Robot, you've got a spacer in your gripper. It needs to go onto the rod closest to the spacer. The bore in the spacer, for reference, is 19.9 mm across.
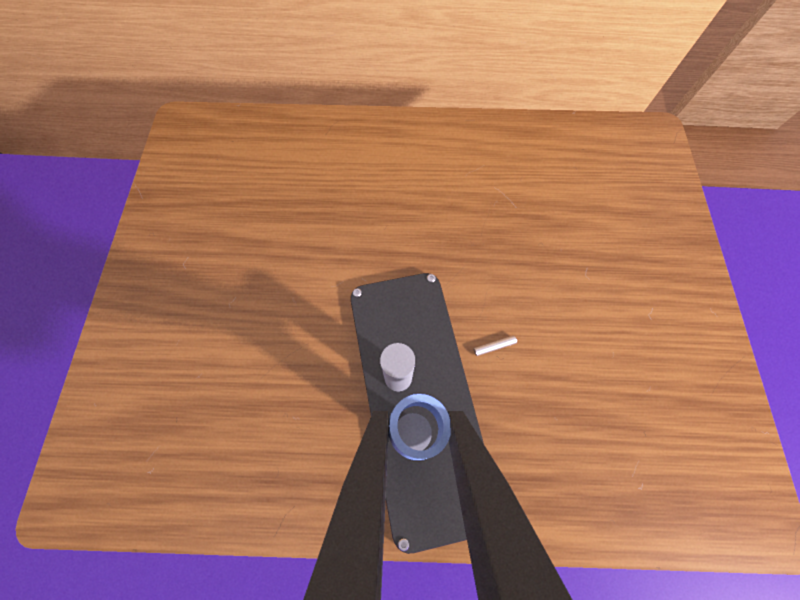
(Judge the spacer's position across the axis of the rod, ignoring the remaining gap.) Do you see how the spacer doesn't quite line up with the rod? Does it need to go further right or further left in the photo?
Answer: It needs to go further left.
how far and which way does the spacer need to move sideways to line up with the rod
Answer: 1.5 mm left
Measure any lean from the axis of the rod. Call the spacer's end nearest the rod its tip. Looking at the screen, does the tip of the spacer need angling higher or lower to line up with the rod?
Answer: Higher
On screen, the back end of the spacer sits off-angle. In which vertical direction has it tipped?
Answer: Up
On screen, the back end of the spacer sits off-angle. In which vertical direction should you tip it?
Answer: Down
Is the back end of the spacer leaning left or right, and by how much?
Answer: Right, 6°
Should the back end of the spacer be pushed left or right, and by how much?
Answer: Left, 6°
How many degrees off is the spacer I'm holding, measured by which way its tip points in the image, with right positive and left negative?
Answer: -6°
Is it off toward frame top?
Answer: Yes
